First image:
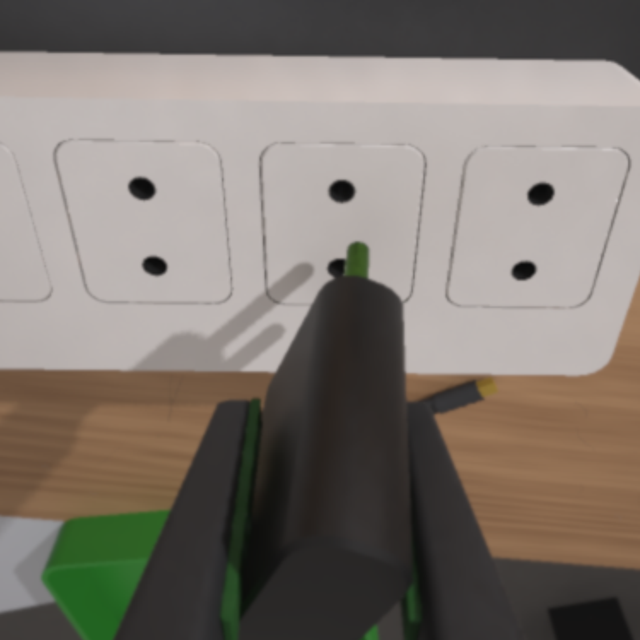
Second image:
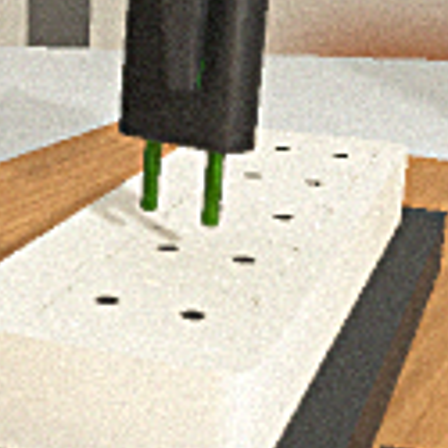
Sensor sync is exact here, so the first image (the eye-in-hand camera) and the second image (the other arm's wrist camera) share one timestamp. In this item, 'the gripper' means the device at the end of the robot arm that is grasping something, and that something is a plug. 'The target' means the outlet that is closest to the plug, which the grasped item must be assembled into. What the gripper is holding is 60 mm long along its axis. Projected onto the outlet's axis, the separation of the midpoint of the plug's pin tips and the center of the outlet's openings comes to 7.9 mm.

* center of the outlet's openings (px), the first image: [340, 231]
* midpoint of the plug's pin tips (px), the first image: [339, 284]
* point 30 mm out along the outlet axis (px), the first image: [343, 337]
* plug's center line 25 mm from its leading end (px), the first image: [328, 382]
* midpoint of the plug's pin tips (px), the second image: [178, 217]
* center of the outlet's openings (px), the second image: [205, 253]
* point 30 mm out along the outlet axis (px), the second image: [212, 131]
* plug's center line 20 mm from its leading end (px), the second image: [185, 135]
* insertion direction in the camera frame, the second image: [-0.03, 0.96, 0.29]
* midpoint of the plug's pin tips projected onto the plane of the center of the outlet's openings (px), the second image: [176, 249]
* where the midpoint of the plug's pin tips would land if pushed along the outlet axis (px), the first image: [338, 259]

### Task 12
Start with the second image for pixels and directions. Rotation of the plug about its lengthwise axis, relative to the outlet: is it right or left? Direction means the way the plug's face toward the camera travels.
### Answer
left

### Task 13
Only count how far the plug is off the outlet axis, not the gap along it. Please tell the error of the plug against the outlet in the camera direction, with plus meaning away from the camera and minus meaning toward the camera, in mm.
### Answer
+2 mm

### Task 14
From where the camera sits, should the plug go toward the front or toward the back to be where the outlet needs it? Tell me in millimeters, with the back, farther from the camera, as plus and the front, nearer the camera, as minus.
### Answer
-2 mm

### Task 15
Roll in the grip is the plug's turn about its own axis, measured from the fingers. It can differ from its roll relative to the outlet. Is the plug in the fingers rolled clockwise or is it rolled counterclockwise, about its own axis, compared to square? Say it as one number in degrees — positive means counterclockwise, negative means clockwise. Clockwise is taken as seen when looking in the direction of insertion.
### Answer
-22

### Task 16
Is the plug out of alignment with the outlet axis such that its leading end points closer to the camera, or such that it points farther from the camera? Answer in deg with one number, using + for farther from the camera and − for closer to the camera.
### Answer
-5

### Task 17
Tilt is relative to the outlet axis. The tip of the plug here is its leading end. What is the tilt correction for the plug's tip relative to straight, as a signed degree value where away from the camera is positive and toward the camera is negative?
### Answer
+5°

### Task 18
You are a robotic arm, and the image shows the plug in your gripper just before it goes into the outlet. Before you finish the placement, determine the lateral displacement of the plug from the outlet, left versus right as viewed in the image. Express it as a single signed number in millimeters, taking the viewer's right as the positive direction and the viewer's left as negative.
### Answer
-7 mm

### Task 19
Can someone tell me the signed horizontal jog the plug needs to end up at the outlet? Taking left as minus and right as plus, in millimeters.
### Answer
+7 mm
